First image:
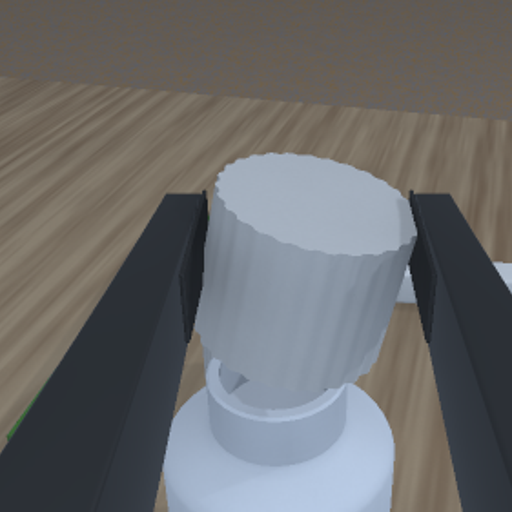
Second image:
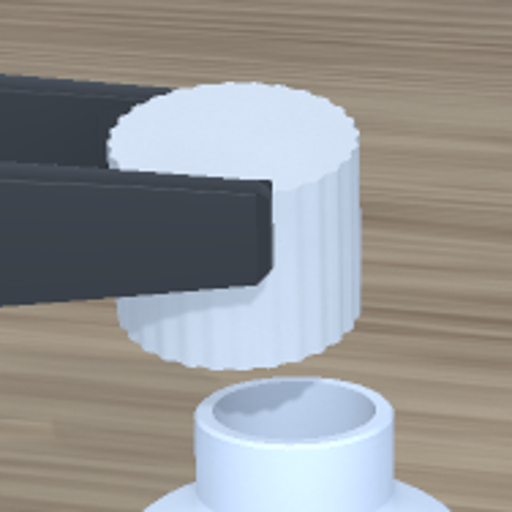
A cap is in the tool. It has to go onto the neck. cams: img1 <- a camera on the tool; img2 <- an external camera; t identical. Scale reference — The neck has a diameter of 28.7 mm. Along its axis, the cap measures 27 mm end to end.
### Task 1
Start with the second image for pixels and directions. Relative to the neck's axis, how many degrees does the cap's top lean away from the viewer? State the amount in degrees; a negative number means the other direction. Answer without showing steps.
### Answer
-12
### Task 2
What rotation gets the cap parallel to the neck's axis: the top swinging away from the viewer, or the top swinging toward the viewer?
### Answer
Away
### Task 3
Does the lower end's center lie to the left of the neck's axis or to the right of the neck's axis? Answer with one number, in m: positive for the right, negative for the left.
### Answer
-0.008
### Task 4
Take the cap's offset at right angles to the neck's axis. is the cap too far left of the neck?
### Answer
yes
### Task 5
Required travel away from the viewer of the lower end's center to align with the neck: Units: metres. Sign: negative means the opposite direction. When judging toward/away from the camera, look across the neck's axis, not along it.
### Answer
+0.002
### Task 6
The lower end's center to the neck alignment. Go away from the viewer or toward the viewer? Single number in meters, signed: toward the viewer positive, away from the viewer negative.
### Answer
-0.002
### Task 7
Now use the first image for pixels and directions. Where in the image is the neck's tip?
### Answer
[277, 369]
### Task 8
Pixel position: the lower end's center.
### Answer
[287, 325]
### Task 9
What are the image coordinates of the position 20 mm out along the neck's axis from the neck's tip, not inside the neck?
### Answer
[274, 287]
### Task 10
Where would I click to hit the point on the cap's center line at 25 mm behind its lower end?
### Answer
[316, 208]
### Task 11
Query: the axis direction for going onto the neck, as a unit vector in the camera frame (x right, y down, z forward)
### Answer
[0.00, 0.88, 0.48]
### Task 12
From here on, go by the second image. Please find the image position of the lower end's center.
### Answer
[239, 306]
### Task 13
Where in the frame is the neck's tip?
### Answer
[294, 409]
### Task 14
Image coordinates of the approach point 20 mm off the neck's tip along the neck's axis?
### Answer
[292, 277]
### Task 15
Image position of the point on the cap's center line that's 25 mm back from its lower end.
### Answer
[233, 149]
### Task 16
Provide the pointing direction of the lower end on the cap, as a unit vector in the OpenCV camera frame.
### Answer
[0.02, 0.88, 0.48]
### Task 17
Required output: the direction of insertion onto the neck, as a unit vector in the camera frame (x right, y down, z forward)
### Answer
[0.01, 0.96, 0.28]
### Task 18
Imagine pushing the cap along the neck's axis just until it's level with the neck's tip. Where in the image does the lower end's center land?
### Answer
[241, 415]
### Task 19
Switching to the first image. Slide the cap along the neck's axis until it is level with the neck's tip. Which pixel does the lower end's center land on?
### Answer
[288, 394]
